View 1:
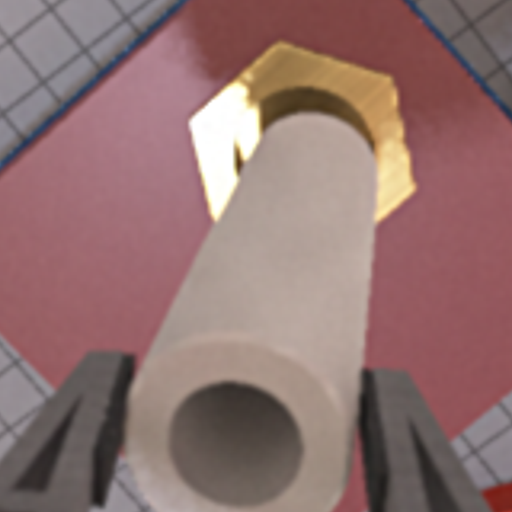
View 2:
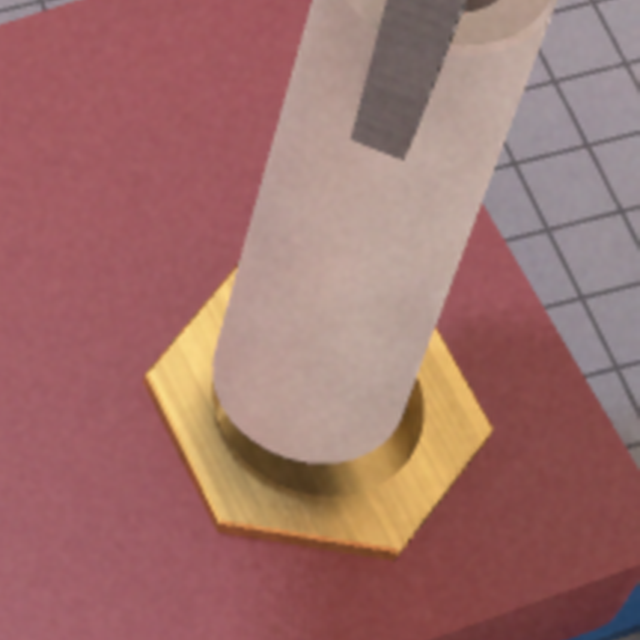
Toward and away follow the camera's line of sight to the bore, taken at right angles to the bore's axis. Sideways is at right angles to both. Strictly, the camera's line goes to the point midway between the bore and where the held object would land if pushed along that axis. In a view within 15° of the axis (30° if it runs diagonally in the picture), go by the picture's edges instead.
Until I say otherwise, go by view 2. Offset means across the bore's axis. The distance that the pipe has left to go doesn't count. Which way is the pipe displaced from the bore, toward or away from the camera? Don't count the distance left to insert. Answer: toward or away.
toward
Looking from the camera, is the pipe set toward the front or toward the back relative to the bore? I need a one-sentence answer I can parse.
It is set toward the front.
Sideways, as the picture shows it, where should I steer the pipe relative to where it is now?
Further right
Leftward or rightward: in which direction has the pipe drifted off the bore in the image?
Leftward
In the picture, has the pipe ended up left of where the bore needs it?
Yes
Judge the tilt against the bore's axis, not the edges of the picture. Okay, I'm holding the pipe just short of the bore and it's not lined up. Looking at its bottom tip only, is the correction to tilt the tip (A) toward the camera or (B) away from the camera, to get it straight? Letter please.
B
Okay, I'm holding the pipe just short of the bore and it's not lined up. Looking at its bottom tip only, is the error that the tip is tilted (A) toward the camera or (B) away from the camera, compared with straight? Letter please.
A
